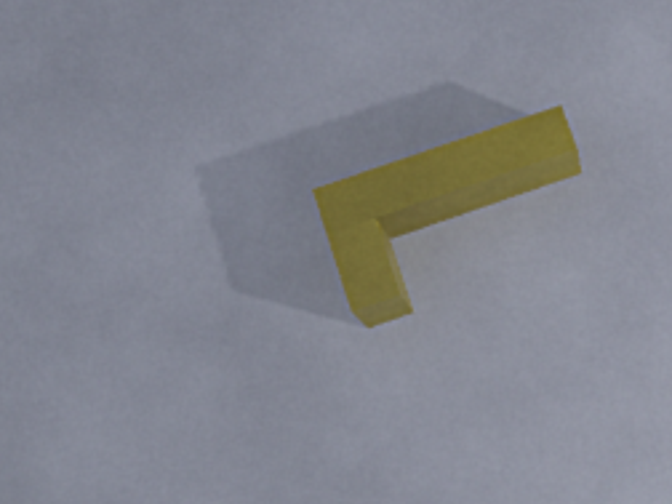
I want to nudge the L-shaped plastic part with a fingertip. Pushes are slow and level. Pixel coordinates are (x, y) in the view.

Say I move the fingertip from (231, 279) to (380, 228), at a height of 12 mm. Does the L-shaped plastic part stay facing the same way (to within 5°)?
Yes.
